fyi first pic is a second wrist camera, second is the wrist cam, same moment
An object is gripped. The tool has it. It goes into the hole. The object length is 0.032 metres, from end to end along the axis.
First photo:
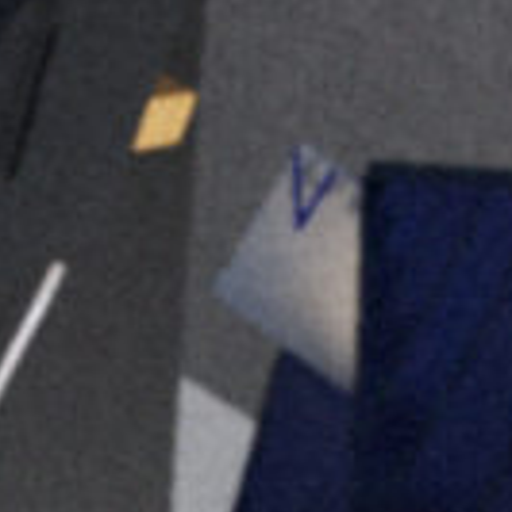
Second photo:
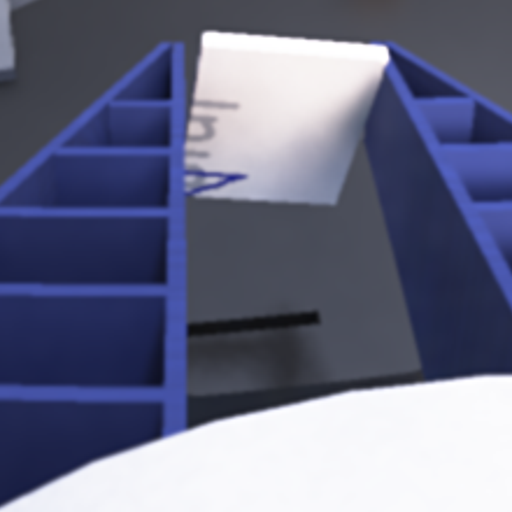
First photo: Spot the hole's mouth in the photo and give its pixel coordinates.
(32, 104)
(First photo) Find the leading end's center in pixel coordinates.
(256, 218)
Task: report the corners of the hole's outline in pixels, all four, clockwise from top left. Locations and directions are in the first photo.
(50, 25), (61, 22), (16, 177), (4, 182)
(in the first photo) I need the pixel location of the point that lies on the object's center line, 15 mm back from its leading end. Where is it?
(349, 285)
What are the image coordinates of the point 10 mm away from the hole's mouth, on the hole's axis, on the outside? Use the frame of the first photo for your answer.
(89, 134)
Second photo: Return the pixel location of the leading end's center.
(256, 195)
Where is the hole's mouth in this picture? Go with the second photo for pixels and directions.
(250, 324)
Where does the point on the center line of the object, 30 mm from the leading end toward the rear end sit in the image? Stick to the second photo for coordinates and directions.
(293, 56)
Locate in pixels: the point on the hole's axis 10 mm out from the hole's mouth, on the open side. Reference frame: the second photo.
(251, 294)
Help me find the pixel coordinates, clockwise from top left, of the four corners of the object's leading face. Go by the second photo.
(176, 184), (333, 194), (334, 205), (175, 195)
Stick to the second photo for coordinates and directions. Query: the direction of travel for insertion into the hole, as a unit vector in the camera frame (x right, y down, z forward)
[0.03, 0.71, 0.71]
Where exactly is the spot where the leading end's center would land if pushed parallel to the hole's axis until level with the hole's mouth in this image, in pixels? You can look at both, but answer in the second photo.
(249, 318)
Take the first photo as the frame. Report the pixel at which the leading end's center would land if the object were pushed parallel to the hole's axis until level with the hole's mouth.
(36, 102)
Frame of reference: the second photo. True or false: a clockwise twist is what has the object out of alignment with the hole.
True
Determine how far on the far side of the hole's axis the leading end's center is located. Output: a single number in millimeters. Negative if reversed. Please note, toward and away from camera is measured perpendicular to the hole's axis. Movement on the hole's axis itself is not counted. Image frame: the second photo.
1.1
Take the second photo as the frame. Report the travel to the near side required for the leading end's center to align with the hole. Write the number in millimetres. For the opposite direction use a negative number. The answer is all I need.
1.1
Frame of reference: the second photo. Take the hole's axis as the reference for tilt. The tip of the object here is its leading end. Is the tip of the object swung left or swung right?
It's swung left.
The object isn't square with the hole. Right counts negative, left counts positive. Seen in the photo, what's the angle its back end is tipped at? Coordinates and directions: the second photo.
-8°
